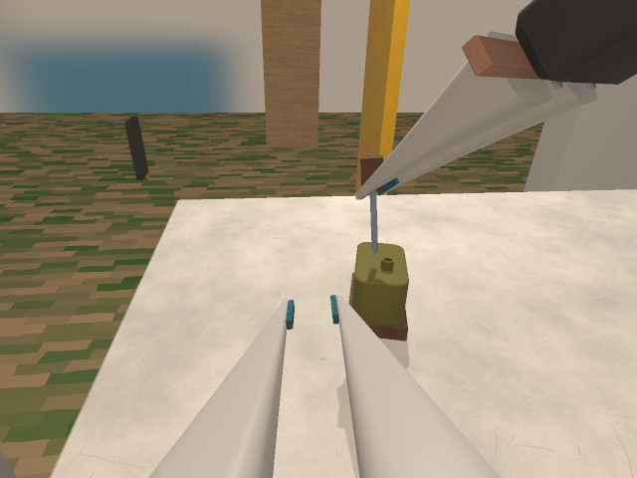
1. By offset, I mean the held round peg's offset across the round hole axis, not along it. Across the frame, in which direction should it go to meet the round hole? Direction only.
right

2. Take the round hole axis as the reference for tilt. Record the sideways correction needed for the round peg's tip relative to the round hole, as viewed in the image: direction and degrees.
Left, 7.6°

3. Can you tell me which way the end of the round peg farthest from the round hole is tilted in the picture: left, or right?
Left

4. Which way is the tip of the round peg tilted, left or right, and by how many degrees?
Right, 7.6 degrees

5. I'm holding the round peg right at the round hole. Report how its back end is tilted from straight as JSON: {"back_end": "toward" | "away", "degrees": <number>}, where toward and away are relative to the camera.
{"back_end": "away", "degrees": 4.8}

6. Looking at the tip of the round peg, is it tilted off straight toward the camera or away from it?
Toward

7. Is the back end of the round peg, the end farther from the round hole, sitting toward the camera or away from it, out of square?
Away from it
